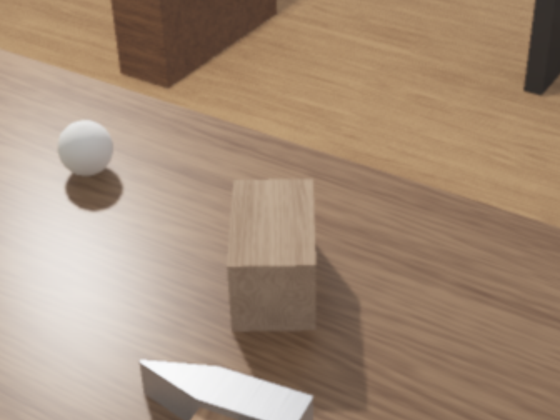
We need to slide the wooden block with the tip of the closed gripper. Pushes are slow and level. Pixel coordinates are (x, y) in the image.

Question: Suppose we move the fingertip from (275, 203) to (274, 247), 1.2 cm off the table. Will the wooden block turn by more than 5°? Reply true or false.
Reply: false
